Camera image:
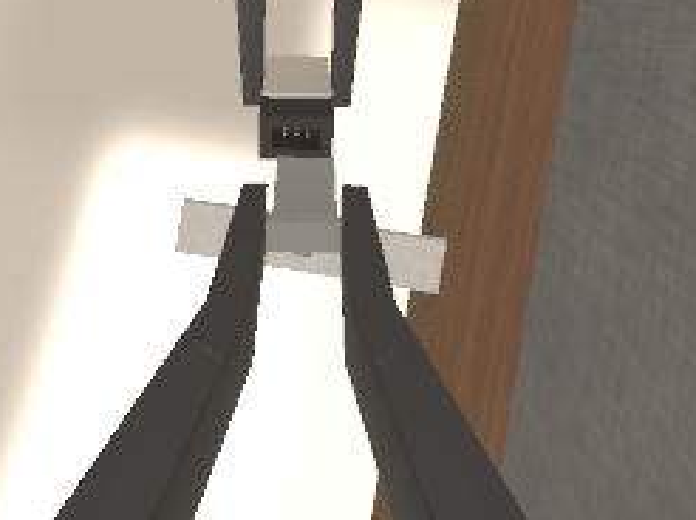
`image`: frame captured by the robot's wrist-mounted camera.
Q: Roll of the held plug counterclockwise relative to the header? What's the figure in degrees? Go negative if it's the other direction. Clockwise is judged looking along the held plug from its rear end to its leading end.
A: 0
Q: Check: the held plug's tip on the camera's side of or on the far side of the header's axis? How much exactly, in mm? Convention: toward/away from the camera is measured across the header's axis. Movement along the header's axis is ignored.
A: 5.4 mm to the camera's side
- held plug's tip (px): (305, 168)
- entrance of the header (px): (296, 138)
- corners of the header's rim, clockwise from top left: (271, 127), (321, 128), (320, 149), (271, 148)
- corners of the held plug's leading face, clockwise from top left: (277, 156), (334, 157), (333, 180), (277, 179)
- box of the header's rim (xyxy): [271, 127, 321, 149]
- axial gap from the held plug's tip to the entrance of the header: 18.9 mm
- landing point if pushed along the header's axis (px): (305, 116)
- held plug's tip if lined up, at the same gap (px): (294, 192)
